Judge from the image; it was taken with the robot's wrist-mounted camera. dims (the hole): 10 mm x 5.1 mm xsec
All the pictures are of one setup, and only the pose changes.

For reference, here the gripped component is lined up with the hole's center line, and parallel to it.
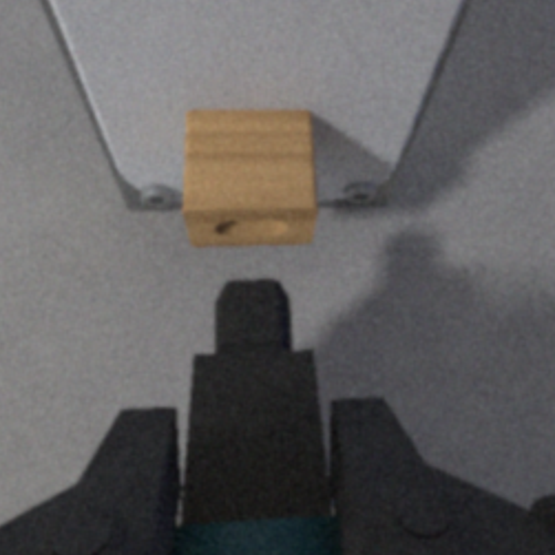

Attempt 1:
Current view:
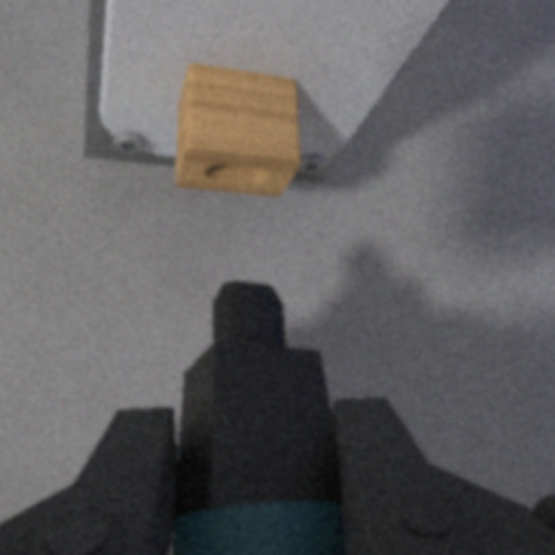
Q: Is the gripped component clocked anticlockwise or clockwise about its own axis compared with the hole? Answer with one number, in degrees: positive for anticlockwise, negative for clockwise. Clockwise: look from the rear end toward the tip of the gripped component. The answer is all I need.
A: -10
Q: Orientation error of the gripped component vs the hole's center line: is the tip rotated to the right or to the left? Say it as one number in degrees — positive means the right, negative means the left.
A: -2
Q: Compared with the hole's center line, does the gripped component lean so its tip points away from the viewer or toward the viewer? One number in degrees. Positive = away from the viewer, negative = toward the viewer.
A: 7
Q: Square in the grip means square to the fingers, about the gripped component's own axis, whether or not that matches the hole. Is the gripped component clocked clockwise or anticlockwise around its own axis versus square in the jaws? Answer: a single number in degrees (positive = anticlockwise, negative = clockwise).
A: -24
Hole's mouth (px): [237, 174]
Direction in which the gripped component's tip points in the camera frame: [-0.10, -0.84, 0.53]
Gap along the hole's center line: 20.0 mm

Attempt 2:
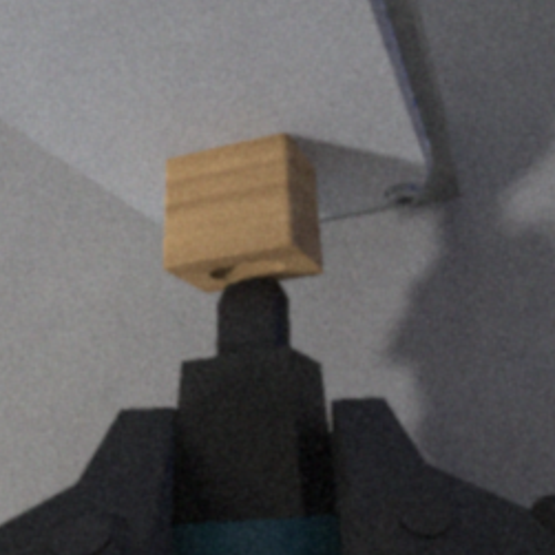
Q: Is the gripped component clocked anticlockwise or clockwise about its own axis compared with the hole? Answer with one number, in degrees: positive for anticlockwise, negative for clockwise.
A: 2
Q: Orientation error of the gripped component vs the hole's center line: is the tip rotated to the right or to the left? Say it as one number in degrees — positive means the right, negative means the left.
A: 1
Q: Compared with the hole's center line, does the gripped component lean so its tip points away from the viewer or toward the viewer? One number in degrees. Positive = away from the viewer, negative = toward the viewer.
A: 1
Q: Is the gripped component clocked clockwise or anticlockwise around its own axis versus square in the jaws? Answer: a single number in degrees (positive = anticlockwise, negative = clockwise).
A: 24
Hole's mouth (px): [246, 271]
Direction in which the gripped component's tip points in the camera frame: [-0.06, -0.90, 0.43]
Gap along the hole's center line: 0.9 mm

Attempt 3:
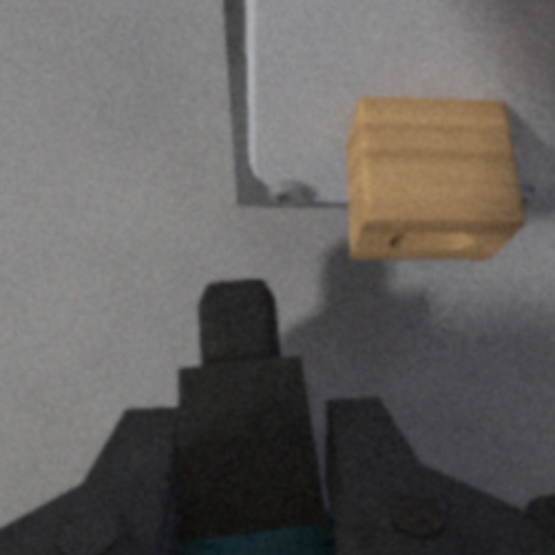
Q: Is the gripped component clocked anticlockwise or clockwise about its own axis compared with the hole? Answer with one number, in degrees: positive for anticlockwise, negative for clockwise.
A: 0
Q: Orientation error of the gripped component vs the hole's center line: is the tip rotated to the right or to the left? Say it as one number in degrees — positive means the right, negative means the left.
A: -5
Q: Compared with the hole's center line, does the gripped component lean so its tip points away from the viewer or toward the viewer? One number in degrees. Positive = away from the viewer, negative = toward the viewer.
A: -7
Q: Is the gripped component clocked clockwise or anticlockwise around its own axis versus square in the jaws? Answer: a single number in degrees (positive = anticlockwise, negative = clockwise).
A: 0
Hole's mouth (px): [432, 241]
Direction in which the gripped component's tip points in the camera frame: [-0.11, -0.95, 0.29]
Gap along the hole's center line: 1.4 mm

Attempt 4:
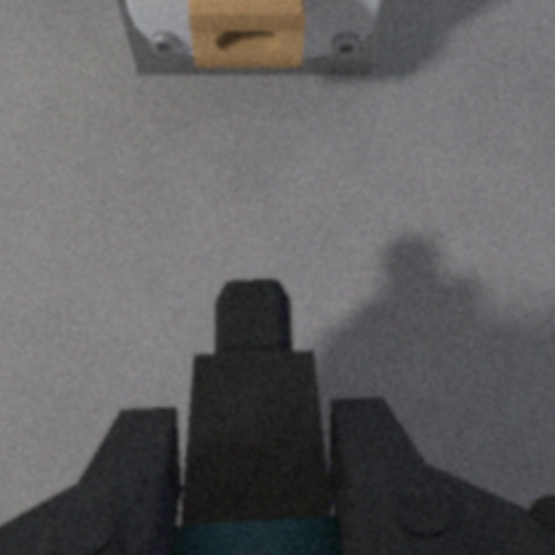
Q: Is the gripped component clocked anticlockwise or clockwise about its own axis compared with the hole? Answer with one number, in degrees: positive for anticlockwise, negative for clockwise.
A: 0
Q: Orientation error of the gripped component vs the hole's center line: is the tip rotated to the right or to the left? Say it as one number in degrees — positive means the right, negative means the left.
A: 0
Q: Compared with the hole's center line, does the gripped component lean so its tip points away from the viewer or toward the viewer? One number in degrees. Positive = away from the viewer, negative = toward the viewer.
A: 0
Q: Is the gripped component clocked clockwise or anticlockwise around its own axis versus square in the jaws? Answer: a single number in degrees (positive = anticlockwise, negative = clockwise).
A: 0
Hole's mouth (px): [248, 42]
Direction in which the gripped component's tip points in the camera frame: [-0.06, -0.91, 0.42]
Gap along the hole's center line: 39.4 mm

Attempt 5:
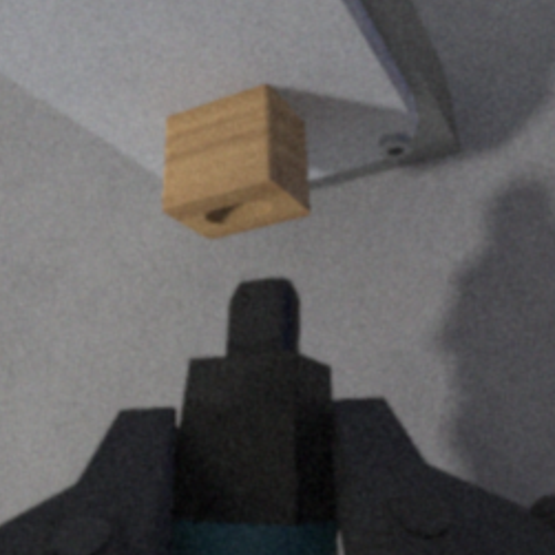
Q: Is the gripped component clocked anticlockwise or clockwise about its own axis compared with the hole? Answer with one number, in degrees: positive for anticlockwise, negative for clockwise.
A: -1
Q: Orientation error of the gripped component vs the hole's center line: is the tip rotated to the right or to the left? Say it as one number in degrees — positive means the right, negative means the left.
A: 4
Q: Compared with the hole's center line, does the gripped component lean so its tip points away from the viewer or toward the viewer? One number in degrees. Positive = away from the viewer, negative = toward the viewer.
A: -2
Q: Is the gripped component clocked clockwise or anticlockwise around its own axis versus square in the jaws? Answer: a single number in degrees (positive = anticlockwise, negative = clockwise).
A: 29
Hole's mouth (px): [237, 212]
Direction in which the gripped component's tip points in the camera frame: [0.01, -0.92, 0.40]
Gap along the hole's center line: 11.1 mm

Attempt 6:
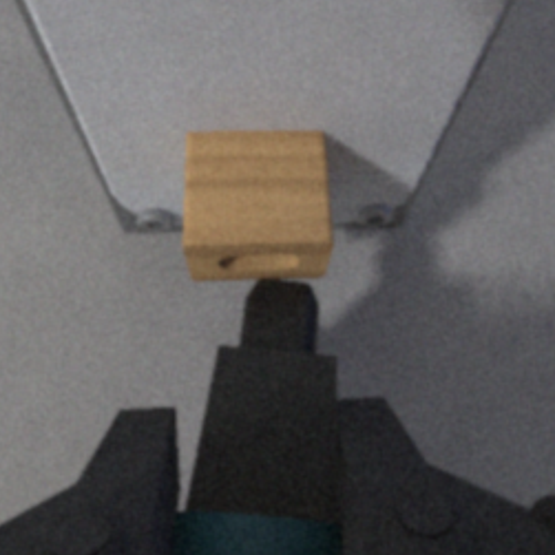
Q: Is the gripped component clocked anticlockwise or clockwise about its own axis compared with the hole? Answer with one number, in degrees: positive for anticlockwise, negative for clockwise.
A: 0
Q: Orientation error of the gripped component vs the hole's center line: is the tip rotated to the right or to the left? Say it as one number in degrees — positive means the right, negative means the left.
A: 8
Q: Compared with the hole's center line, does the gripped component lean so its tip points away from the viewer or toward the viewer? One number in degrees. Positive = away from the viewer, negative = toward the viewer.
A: 2
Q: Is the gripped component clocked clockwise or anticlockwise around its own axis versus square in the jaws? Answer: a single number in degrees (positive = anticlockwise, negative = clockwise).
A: 0
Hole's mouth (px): [259, 262]
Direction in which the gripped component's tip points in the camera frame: [0.08, -0.89, 0.46]
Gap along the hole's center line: 0.6 mm

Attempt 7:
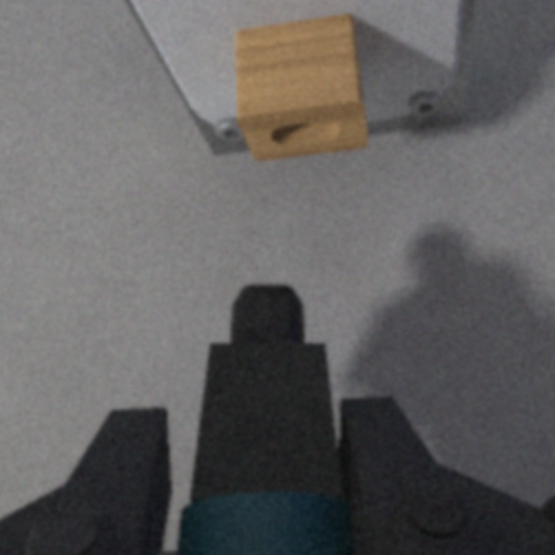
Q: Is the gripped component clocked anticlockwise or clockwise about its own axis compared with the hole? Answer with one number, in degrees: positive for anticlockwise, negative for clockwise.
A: -13
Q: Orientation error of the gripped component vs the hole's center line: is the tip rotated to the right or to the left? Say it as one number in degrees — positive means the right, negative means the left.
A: 1
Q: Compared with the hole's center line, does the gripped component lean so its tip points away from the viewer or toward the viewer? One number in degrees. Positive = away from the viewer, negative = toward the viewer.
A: 11
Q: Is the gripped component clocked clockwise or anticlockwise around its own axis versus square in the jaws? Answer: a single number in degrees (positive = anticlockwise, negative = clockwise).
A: 0
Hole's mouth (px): [305, 133]
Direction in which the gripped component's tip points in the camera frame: [-0.03, -0.80, 0.60]
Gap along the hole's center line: 21.0 mm
